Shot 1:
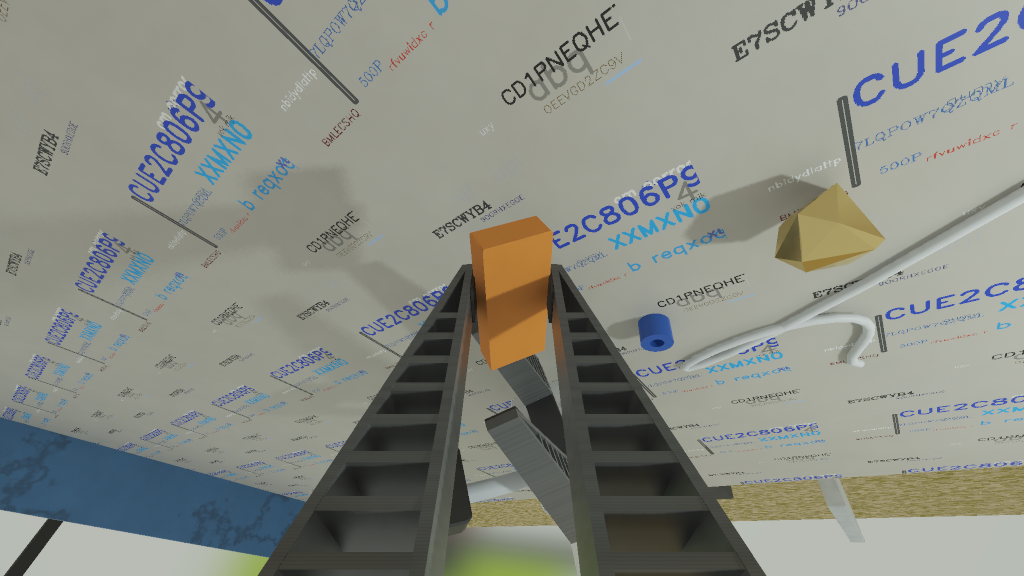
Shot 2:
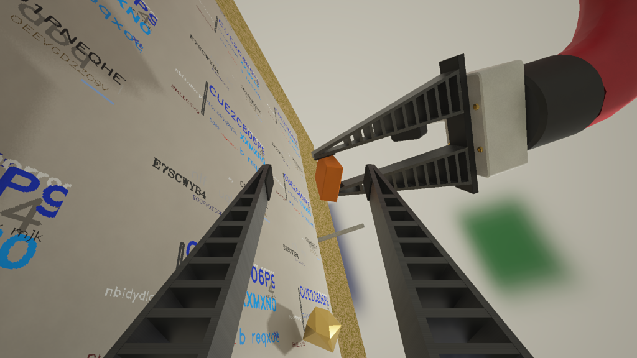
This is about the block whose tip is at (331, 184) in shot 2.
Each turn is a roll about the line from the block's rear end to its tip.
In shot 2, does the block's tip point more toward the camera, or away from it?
Toward
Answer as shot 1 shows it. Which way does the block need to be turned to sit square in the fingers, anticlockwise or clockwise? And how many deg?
25° clockwise
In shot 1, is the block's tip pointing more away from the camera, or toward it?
Away
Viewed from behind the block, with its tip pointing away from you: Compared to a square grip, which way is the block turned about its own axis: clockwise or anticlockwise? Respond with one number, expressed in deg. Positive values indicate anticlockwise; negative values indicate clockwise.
+25
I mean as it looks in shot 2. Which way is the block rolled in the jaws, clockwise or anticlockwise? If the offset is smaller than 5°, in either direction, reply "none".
Clockwise
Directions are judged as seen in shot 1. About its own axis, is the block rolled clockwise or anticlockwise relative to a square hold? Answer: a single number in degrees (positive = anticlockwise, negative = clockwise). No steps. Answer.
+25
